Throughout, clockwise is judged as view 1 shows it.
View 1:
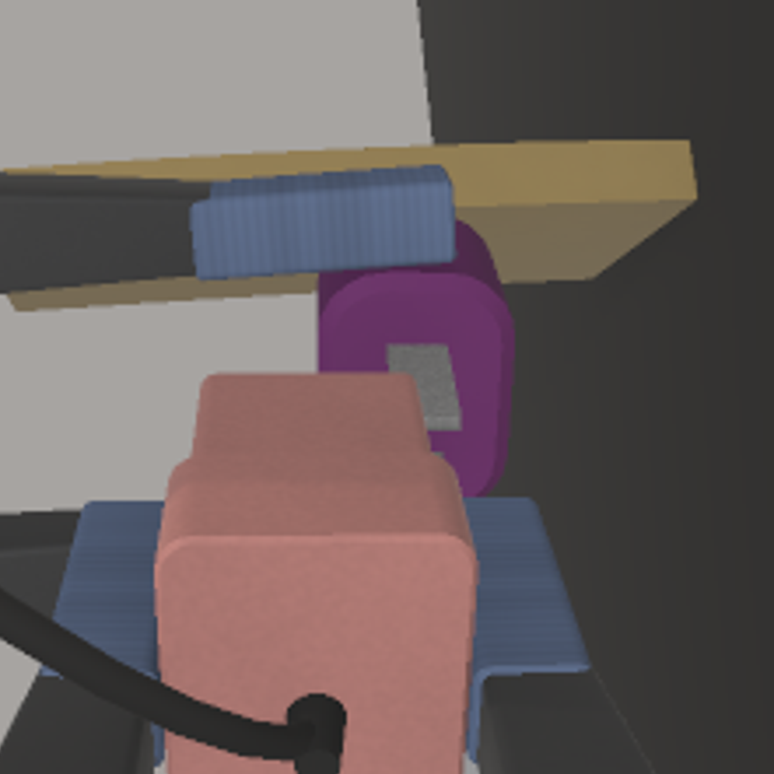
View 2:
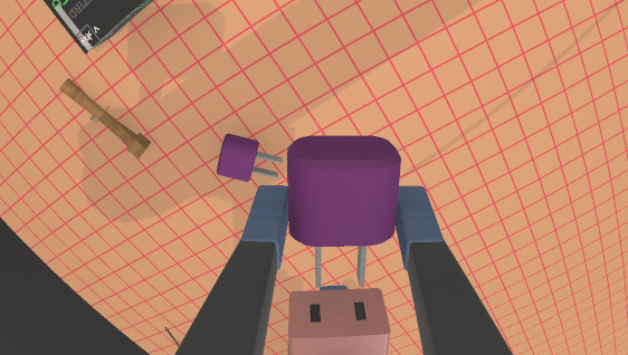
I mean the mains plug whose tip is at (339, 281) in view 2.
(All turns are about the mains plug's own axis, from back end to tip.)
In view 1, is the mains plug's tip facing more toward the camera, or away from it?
toward
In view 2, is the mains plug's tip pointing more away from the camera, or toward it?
away
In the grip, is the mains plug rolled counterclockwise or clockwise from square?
clockwise
